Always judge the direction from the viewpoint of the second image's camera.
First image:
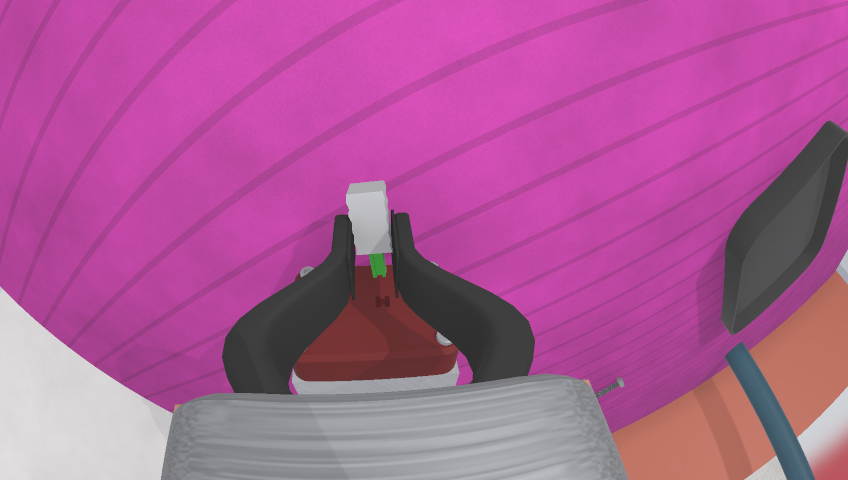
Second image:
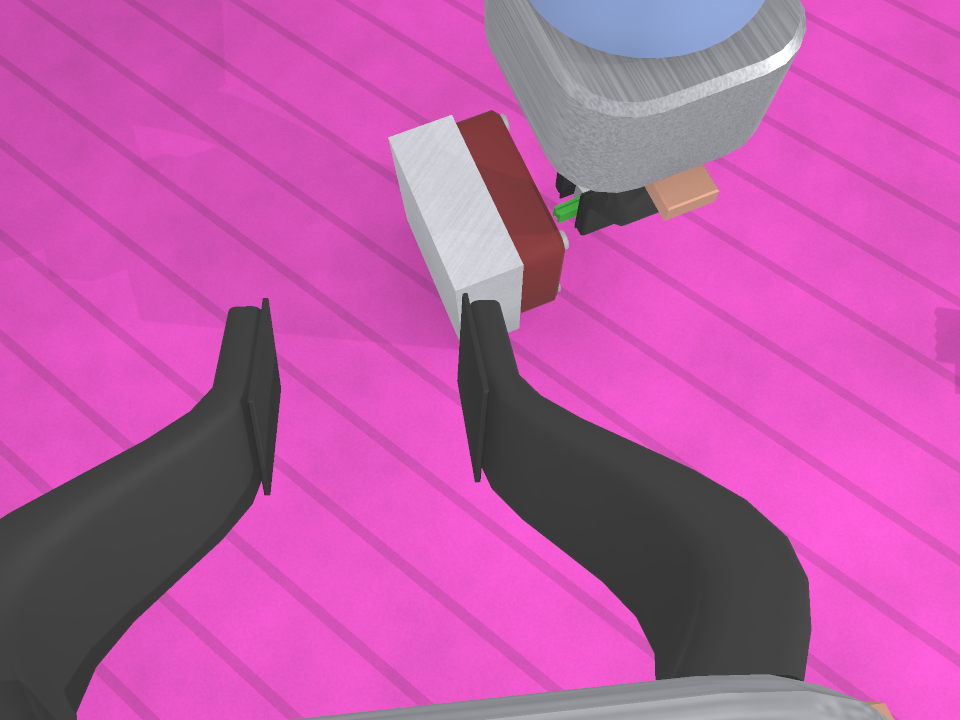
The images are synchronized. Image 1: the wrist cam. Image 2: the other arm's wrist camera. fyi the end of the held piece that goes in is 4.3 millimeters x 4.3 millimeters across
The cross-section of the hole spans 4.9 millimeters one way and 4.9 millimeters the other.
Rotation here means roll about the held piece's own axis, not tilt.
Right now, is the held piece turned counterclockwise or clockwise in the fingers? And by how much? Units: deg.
counterclockwise, 6°
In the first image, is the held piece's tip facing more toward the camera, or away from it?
away
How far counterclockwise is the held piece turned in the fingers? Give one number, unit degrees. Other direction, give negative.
6
